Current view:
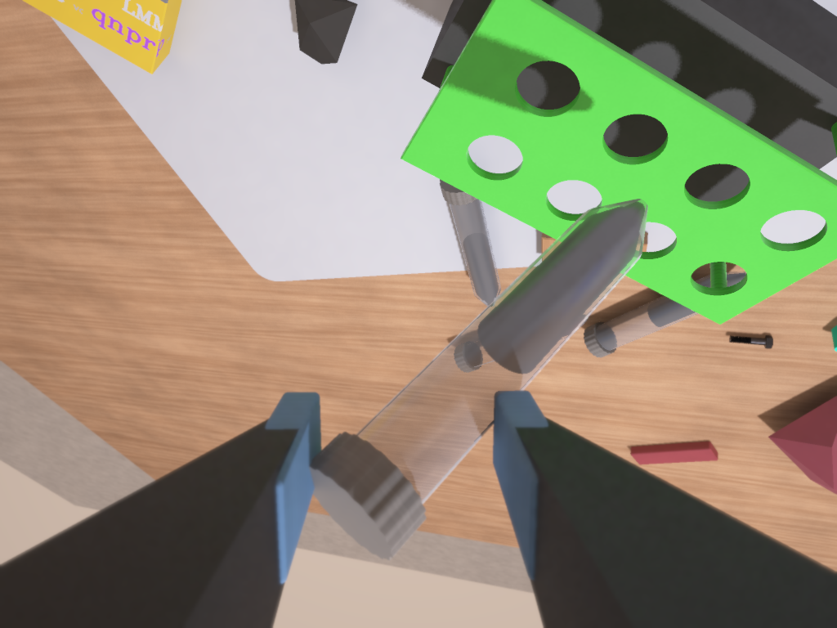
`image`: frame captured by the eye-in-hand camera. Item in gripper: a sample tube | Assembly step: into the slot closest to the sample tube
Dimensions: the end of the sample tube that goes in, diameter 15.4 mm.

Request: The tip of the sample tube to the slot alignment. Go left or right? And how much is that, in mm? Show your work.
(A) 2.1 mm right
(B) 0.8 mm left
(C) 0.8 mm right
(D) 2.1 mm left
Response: Tip at (639, 206), slot at (634, 140)
Gap along the axis ≈ 28.0 mm
Pushed straight in, it lands at (644, 128)
Its miss has a component of 8.9 px right
Scale that way ≈ 4.15 px/mm
Offset = 8.9 / 4.15 = 2.1 mm
So: D
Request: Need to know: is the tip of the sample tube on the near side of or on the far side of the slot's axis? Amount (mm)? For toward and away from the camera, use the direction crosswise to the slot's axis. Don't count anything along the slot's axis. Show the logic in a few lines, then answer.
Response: Tip at (639, 206), slot at (634, 140)
Gap along the axis ≈ 28.0 mm
Pushed straight in, it lands at (644, 128)
Its miss has a component of 11.7 px to the near side
Scale that way ≈ 3.23 px/mm
Offset = 11.7 / 3.23 = 3.6 mm
So: near side, 3.6 mm
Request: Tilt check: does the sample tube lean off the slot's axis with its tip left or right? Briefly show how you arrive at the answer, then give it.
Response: Tip at (639, 206)
50 mm back along its center line: (512, 339)
If it were straight, that would be at (629, 397)
The difference has a component of 118.8 px left
At about 5.54 px/mm, that's 118.8 / 5.54 = 21.4 mm
Its tail end leans asin(21.4 / 50) = 25° that way, so its tip points right
So: right
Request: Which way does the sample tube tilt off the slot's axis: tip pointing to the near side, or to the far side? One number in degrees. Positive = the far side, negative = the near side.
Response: +10
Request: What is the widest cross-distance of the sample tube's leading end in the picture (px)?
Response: 17 px
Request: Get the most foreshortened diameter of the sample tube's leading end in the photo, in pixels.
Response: 13 px
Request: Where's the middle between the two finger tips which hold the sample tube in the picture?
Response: (407, 428)
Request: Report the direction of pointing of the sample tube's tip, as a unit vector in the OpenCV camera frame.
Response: [0.65, -0.58, 0.50]
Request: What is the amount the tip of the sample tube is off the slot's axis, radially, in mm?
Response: 4.2 mm
